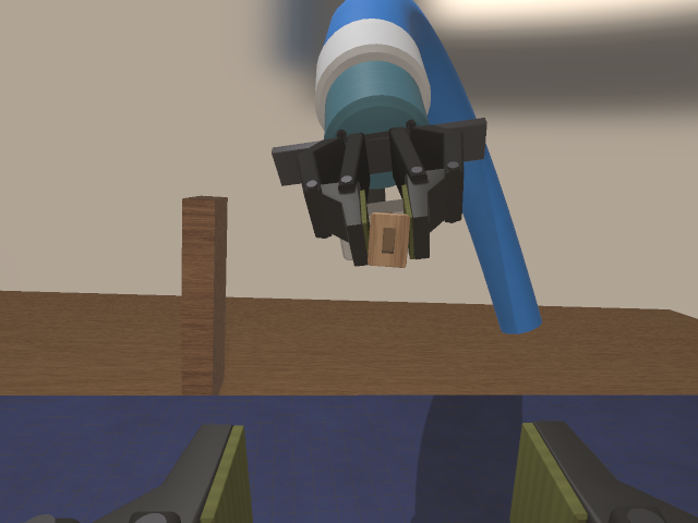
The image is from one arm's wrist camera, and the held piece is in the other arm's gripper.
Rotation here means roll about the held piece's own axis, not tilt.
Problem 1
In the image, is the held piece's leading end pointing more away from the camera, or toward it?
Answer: toward
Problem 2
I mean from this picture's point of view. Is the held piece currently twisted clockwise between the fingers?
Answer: yes
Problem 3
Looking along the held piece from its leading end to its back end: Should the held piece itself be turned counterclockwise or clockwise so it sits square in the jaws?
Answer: counterclockwise
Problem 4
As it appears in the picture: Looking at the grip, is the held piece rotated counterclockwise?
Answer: no
